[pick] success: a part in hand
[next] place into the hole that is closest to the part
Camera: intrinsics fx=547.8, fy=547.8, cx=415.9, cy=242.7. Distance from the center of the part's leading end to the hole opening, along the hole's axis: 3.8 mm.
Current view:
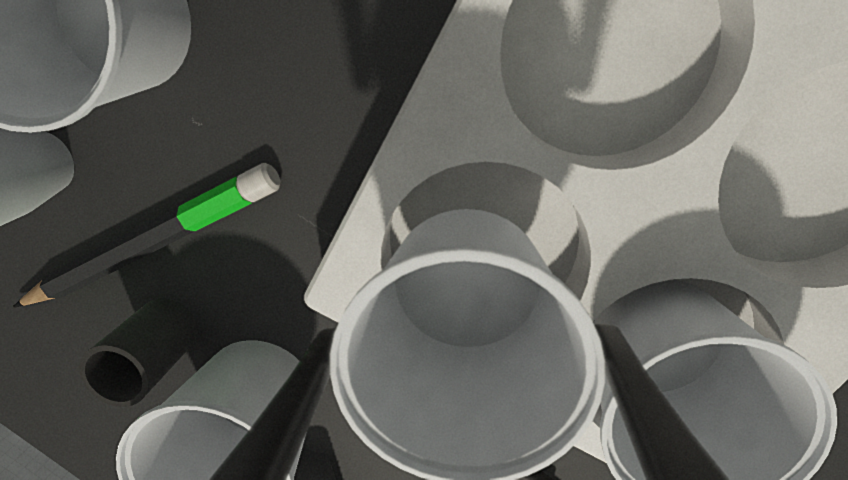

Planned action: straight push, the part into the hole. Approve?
Yes. It's lined up and straight, so guide it straight in.

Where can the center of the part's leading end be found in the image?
[466, 282]

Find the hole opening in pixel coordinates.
[483, 264]

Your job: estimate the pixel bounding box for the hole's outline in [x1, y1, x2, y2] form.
[381, 162, 590, 354]

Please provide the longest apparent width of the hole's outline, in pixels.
210 px

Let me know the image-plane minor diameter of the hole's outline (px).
192 px

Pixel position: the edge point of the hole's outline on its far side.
[483, 355]

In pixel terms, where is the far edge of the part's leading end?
[467, 348]

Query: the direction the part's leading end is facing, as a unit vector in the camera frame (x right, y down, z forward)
[0.10, -0.34, 0.93]

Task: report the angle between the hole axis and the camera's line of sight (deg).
22°

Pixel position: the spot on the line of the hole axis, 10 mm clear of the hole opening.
[484, 282]

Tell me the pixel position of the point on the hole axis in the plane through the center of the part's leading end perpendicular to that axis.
[483, 271]

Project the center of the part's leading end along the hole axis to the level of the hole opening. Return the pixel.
[466, 275]

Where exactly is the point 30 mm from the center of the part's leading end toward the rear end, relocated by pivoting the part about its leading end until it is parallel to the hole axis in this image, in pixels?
[464, 350]

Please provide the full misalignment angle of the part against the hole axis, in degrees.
0°
